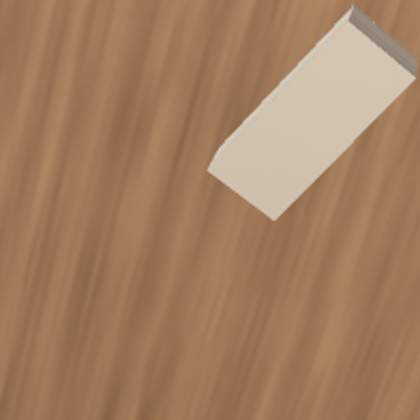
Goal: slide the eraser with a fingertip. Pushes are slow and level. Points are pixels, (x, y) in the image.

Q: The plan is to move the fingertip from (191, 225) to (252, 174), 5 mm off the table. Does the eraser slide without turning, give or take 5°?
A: Yes.
